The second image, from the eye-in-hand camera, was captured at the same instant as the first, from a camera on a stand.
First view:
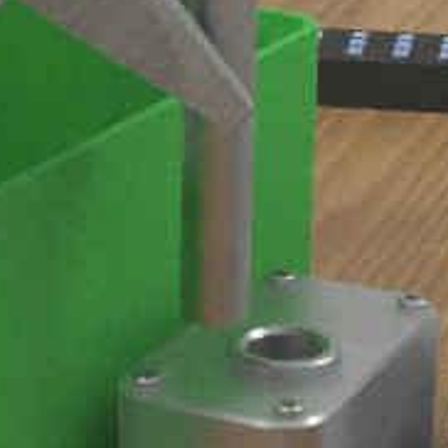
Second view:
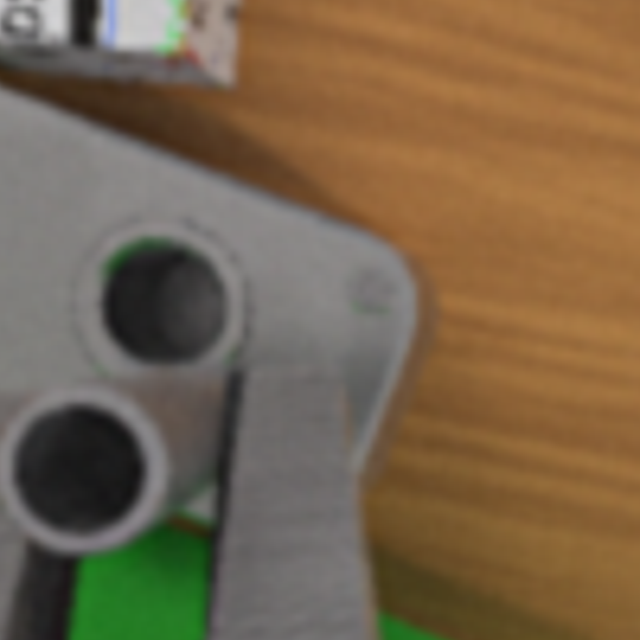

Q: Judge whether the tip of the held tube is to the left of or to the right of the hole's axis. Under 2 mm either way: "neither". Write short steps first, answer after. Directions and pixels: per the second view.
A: Tip at [227, 414], hole at [158, 306]
Gap along the axis ≈ 8.2 mm
Pushed straight in, it lands at [241, 410]
Its miss has a component of 82.3 px to the right
Scale that way ≈ 9.62 px/mm
Offset = 82.3 / 9.62 = 8.6 mm
Final answer: Right
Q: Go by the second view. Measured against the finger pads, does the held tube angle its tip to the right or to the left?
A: Left
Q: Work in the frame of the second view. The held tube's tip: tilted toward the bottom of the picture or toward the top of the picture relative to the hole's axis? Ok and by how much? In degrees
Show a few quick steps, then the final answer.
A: Tip at [227, 414]
50 mm back along its center line: [131, 450]
If it were straight, that would be at [95, 452]
The difference has a component of 2.4 px toward the top of the picture
At about 13.95 px/mm, that's 2.4 / 13.95 = 0.2 mm
Its back end leans asin(0.2 / 50) = 0° that way
Final answer: 0°
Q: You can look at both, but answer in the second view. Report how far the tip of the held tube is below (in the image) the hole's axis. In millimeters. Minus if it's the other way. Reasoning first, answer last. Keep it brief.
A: Tip at [227, 414], hole at [158, 306]
Gap along the axis ≈ 8.2 mm
Pushed straight in, it lands at [241, 410]
Its miss has a component of 104.3 px toward the bottom of the picture
Scale that way ≈ 9.69 px/mm
Offset = 104.3 / 9.69 = 10.8 mm
Final answer: 10.8
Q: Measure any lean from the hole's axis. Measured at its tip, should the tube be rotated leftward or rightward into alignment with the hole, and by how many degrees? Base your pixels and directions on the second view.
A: Rightward, 3°
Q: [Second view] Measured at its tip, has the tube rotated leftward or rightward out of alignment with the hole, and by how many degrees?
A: Leftward, 3°
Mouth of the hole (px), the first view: [285, 343]
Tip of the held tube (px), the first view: [214, 312]
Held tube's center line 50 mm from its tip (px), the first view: [220, 4]
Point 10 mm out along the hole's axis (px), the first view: [286, 284]
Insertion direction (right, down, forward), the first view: [0.00, 0.93, 0.36]
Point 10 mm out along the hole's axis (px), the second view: [135, 305]
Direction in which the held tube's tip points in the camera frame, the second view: [-0.02, -0.07, 1.00]
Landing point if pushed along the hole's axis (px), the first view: [213, 360]
